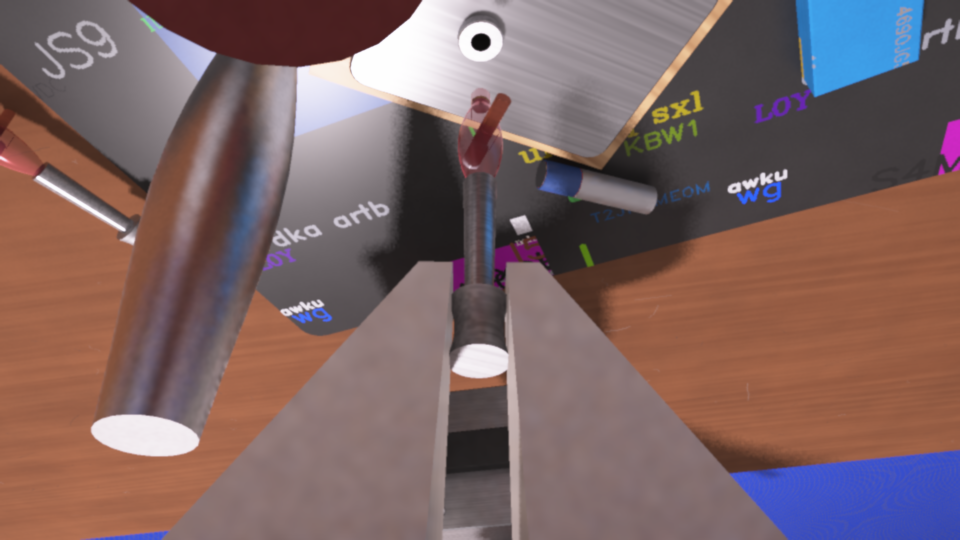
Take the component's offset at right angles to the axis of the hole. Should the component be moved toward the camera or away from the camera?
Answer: toward the camera

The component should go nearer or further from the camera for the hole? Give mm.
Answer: Nearer, 1.8 mm.

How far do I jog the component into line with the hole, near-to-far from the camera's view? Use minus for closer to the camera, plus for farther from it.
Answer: -1.8 mm

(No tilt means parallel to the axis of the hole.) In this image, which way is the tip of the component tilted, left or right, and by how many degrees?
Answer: Right, 3 degrees

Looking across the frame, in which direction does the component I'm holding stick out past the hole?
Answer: To the left.
